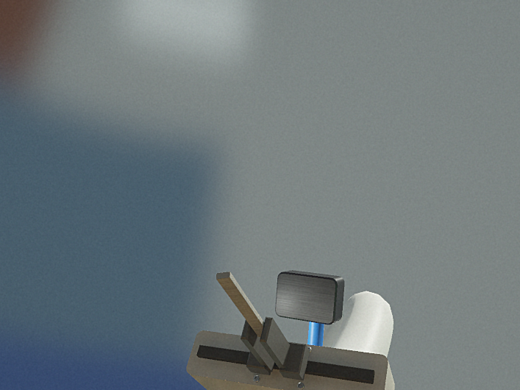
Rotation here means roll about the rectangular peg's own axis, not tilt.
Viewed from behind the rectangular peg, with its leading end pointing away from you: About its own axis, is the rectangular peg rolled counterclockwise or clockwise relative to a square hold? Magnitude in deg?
13° clockwise
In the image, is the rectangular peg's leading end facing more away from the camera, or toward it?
Toward
